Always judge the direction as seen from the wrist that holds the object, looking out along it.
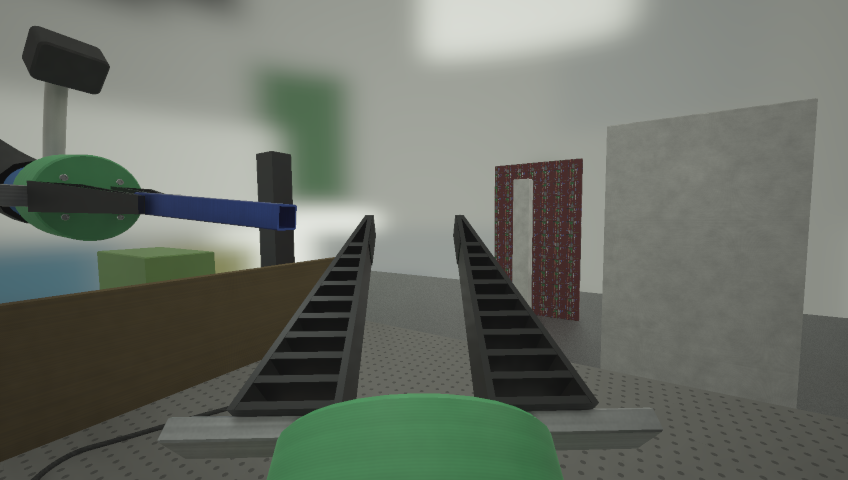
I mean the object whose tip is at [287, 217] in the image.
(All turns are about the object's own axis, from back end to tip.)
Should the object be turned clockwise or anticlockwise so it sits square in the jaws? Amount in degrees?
0.0 degrees
